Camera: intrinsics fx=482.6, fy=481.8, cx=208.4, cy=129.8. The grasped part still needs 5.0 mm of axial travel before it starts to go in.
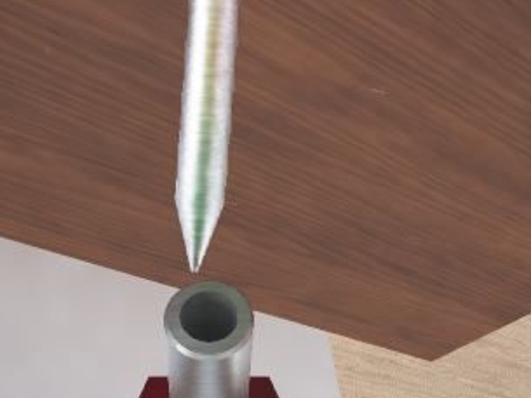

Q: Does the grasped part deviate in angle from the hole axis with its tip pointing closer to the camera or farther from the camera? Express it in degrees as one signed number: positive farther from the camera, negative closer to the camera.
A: -26

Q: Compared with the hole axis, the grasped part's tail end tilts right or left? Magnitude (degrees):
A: Right, 5°

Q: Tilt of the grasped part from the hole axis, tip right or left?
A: Left

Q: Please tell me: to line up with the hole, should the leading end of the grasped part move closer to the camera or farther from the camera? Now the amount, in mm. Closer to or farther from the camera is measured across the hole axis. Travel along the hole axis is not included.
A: Closer, 1.8 mm

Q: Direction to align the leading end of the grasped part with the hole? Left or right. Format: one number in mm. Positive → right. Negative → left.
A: 1.5

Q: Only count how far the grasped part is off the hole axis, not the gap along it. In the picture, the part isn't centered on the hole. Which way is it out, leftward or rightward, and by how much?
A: Leftward, 1.5 mm

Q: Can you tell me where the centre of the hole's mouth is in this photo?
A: (208, 315)

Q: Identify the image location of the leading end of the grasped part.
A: (194, 270)

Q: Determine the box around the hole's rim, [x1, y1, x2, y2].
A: [179, 291, 238, 341]

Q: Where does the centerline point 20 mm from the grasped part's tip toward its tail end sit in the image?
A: (209, 78)

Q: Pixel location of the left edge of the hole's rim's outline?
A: (179, 315)

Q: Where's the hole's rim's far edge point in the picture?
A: (208, 291)

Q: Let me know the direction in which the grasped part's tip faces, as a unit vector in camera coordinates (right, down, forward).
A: [-0.08, 0.99, 0.13]

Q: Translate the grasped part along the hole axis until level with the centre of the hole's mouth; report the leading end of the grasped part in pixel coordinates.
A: (195, 301)
